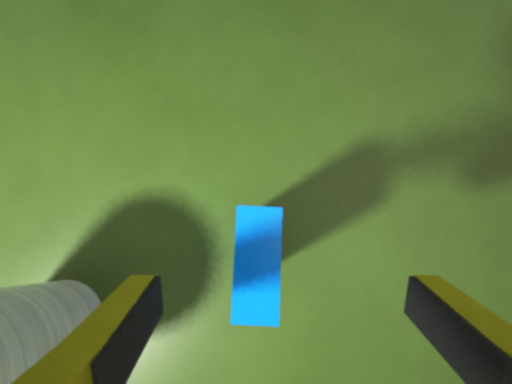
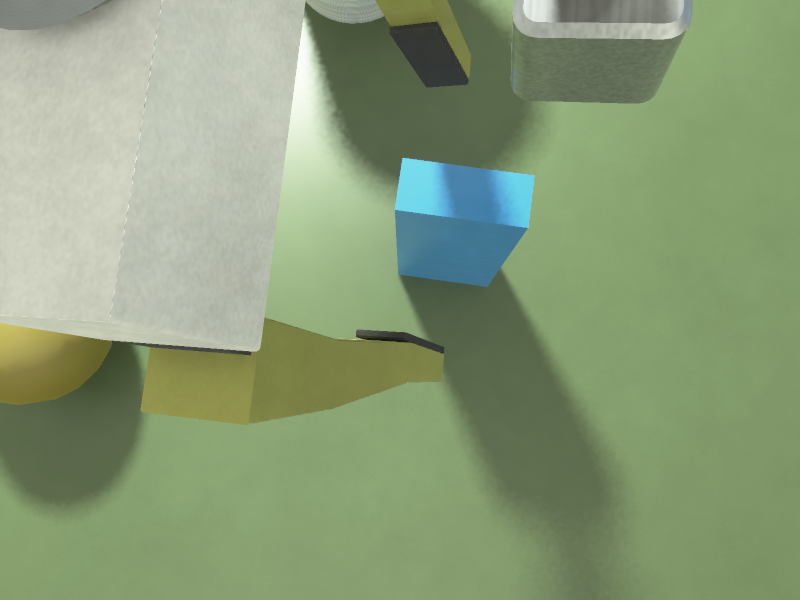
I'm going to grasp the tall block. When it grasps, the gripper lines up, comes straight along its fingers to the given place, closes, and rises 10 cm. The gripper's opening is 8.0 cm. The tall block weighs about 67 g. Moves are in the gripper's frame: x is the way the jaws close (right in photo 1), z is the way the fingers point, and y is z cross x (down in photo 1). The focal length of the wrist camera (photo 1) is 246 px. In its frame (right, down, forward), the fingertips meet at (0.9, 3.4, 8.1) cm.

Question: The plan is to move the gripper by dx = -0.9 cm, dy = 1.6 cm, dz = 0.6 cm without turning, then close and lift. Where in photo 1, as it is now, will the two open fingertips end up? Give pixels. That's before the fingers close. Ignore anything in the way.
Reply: (148, 322) and (365, 322)

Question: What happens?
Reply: It's held firmly, and lifts cleanly.
